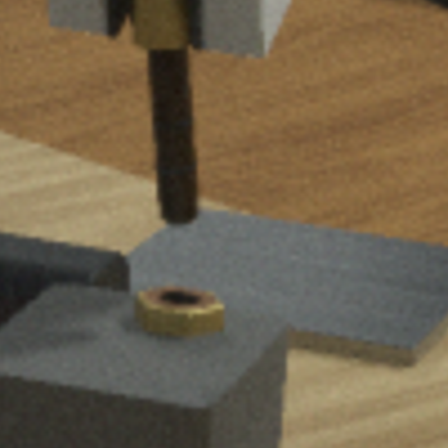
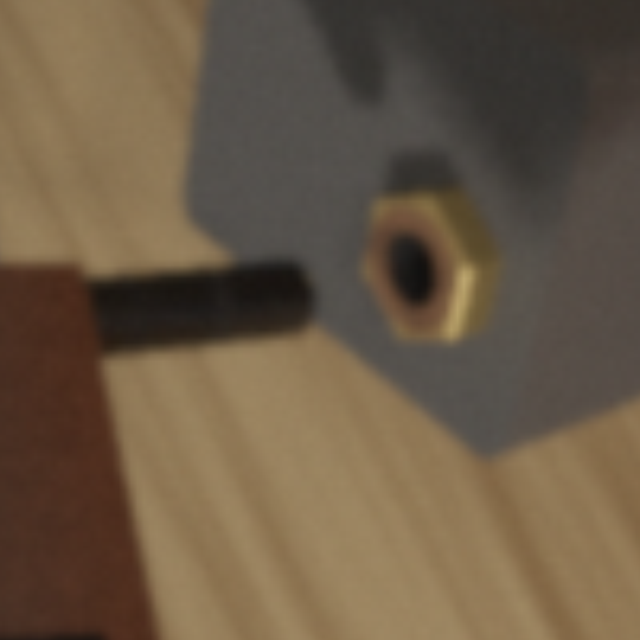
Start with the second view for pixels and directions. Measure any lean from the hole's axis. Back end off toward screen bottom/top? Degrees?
Toward screen top, 9°
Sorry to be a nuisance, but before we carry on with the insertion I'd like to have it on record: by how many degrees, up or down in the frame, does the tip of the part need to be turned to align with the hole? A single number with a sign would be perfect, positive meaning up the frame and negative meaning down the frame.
+9°
